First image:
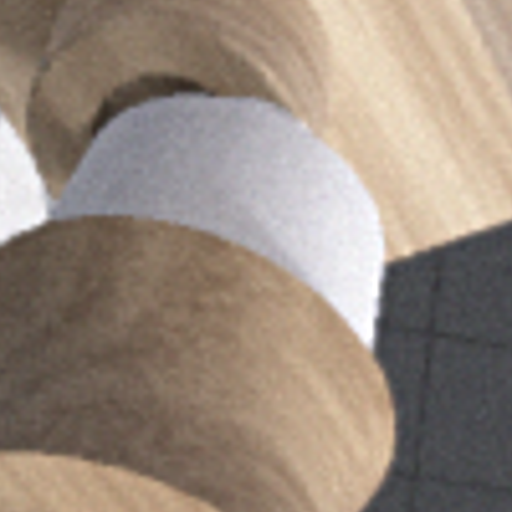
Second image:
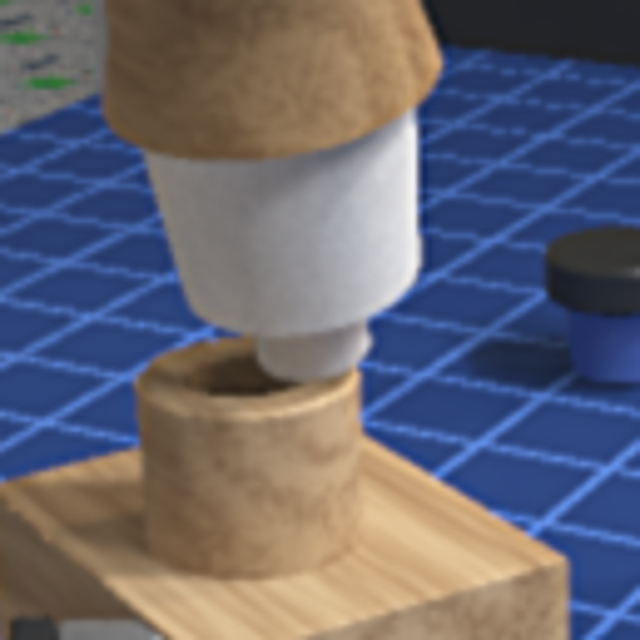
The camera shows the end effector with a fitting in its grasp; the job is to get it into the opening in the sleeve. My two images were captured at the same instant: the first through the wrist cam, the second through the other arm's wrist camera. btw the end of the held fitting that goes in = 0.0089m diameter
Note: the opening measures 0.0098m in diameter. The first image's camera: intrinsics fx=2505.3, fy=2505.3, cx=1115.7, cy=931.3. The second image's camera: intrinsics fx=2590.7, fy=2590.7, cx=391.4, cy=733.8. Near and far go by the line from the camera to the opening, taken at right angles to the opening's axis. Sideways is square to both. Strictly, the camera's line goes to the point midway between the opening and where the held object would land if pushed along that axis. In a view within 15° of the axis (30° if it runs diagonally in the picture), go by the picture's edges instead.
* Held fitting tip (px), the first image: (257, 154)
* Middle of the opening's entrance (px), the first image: (172, 152)
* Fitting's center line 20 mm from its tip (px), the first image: (187, 358)
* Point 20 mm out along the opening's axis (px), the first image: (125, 310)
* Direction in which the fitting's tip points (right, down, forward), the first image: [0.00, -0.79, 0.61]
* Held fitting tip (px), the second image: (313, 352)
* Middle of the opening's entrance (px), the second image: (246, 372)
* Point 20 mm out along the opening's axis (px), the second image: (231, 120)
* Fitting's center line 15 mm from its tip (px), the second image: (286, 180)
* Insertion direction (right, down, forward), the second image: [0.03, 0.88, 0.48]
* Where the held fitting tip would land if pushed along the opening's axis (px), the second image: (314, 364)
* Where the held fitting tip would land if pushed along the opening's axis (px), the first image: (259, 147)
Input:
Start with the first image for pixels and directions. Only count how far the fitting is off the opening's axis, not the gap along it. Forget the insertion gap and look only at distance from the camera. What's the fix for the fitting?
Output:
Move it away from the camera.
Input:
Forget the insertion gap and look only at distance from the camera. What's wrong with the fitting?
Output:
Too close to the camera.
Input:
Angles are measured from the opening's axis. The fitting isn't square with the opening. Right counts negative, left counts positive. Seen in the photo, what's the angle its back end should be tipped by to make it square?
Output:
-3°
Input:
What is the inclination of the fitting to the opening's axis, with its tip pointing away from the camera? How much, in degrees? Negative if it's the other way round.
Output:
-11
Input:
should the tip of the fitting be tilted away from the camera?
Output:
yes
